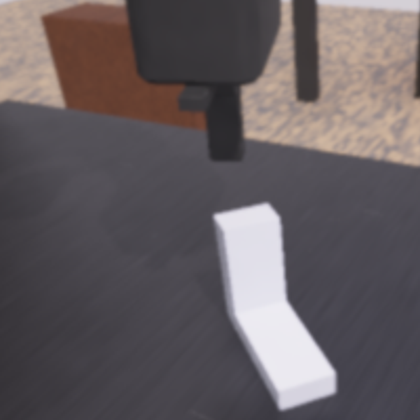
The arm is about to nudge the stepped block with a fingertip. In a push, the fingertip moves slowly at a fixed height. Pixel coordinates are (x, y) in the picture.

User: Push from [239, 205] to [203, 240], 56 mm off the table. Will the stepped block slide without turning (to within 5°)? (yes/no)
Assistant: no
